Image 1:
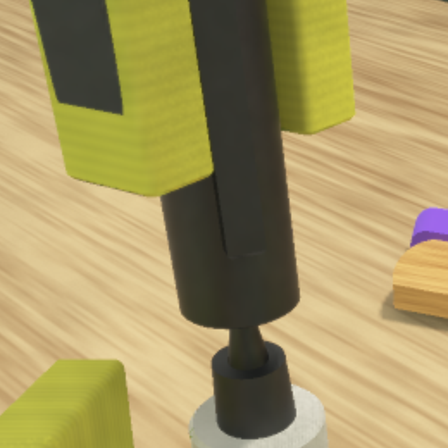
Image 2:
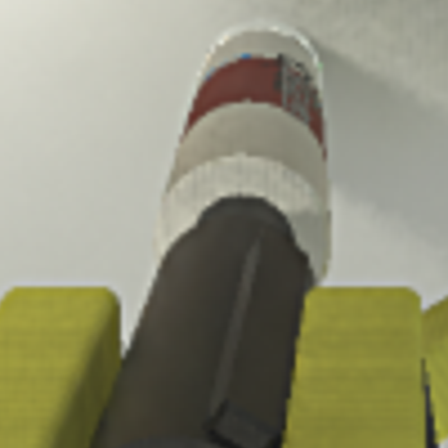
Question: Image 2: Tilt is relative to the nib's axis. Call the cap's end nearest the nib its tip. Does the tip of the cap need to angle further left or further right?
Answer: Further left

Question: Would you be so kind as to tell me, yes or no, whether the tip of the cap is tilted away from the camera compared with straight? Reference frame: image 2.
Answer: No

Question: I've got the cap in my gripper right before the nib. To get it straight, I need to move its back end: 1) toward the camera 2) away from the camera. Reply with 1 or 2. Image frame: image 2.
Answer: 1

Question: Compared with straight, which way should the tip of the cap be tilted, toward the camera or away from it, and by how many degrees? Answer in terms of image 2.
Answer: Away from the camera, 4°
